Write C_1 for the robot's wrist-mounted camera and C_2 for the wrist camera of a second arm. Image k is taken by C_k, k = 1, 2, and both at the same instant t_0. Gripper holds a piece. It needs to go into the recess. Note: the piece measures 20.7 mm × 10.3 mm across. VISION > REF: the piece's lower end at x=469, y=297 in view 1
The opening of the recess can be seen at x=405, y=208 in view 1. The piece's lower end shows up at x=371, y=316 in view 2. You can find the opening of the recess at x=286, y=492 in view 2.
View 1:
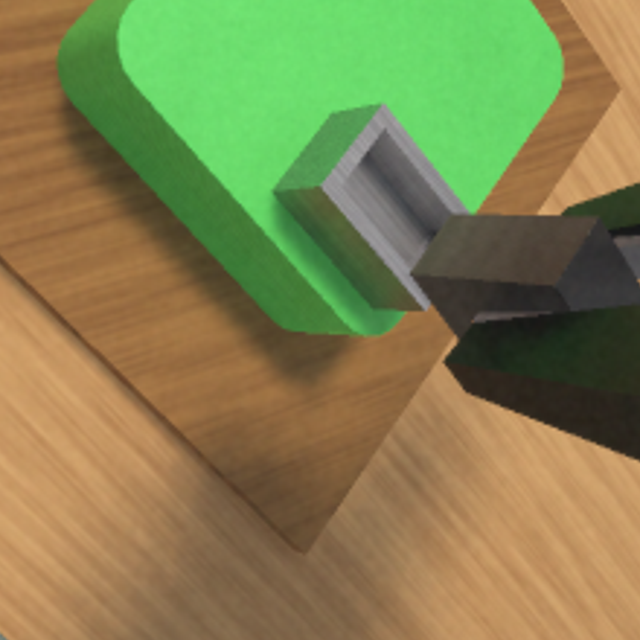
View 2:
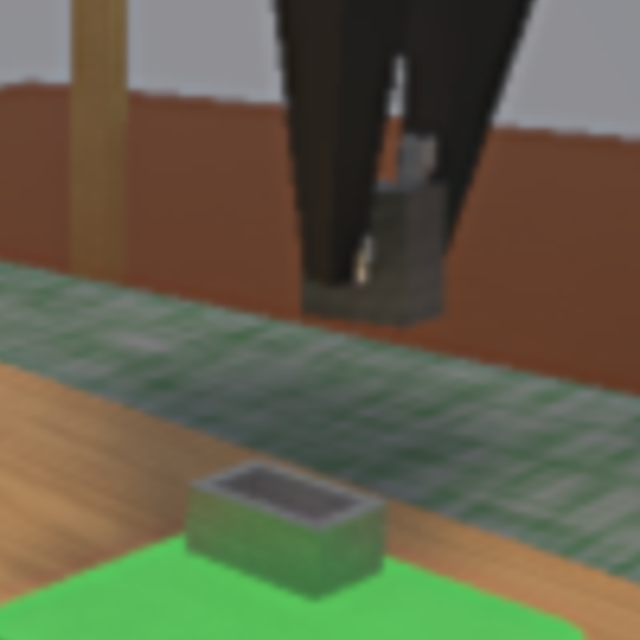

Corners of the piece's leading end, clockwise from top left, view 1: x=451, y=213, x=525, y=319, x=486, y=378, x=408, y=273
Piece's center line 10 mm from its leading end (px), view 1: x=532, y=303
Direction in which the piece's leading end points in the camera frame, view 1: [-0.54, -0.10, 0.84]
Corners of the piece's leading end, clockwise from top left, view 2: x=301, y=316, x=340, y=304, x=443, y=316, x=405, y=328
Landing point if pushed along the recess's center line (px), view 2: x=360, y=466
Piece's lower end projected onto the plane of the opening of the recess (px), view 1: x=337, y=294

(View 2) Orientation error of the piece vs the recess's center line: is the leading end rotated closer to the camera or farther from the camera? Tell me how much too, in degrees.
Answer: 3 degrees closer

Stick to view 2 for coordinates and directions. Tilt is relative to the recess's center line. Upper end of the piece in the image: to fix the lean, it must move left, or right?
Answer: right

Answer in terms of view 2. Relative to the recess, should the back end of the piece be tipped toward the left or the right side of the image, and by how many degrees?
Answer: Toward the right side, 4 degrees

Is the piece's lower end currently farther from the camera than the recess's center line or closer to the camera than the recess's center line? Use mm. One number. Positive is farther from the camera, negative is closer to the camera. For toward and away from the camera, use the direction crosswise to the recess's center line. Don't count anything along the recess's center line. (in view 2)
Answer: 14

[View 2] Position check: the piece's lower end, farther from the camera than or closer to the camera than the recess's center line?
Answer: Farther
